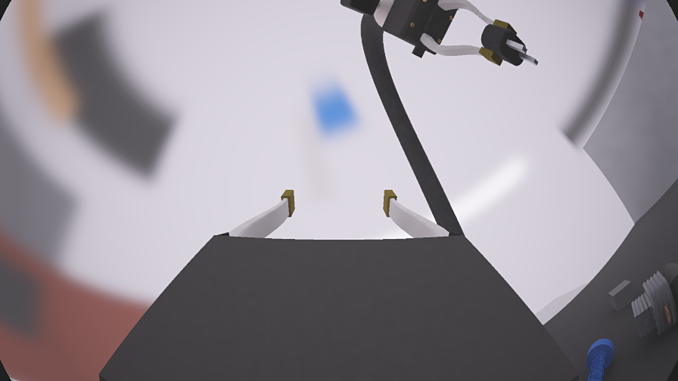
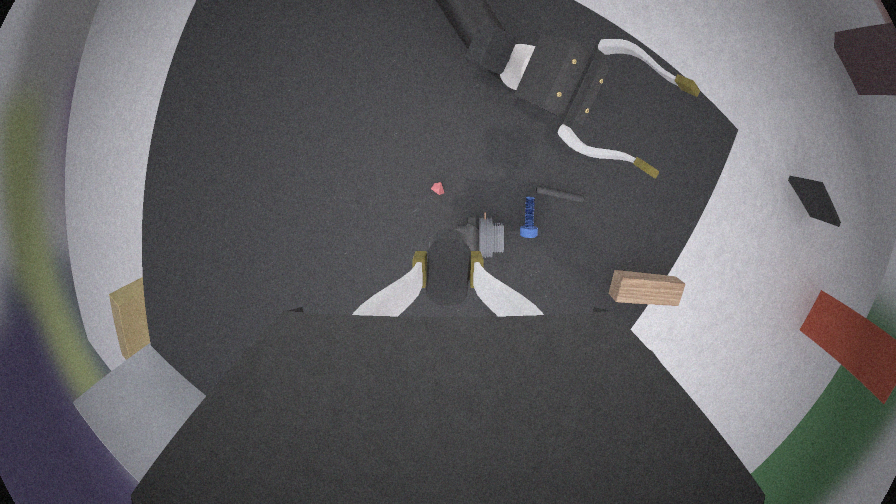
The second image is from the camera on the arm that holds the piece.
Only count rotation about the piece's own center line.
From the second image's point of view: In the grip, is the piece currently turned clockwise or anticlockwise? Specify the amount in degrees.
clockwise, 3.9°
